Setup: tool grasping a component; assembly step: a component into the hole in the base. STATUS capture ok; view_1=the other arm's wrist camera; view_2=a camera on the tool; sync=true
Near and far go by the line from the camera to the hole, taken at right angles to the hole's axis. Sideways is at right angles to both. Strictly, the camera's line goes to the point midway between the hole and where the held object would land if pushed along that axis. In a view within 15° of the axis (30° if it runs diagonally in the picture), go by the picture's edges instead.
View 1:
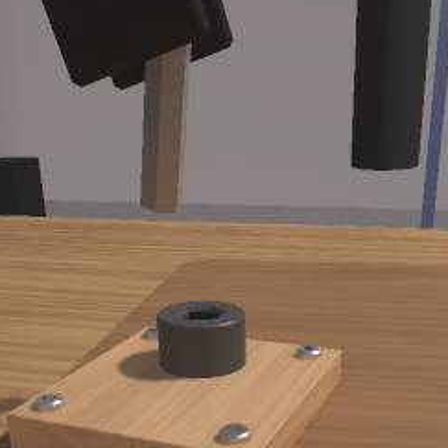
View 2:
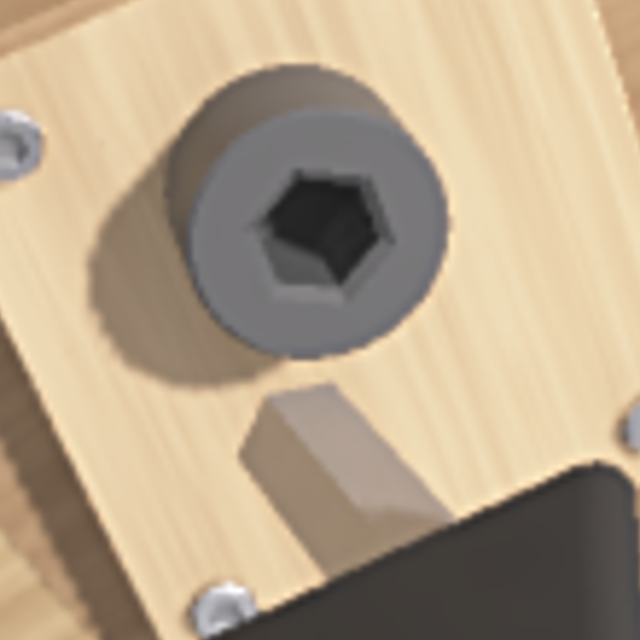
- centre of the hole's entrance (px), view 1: (200, 312)
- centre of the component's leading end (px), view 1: (160, 208)
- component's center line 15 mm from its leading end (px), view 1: (165, 124)
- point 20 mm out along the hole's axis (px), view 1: (197, 210)
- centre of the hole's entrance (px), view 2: (320, 238)
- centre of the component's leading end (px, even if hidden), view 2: (300, 440)
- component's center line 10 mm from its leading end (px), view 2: (361, 515)
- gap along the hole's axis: 20.4 mm
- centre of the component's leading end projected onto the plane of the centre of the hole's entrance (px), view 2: (239, 304)
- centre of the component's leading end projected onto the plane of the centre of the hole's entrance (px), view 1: (167, 312)

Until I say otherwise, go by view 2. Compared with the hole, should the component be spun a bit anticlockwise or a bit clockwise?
clockwise

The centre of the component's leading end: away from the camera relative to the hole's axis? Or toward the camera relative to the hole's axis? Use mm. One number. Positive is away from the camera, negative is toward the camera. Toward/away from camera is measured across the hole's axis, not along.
1.6

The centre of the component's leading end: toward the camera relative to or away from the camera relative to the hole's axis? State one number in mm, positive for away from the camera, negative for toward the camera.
1.6

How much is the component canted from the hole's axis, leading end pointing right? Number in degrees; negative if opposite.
-8

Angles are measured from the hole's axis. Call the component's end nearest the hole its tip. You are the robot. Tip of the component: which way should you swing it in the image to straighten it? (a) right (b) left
a

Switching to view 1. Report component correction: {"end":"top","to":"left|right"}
{"end":"top","to":"left"}
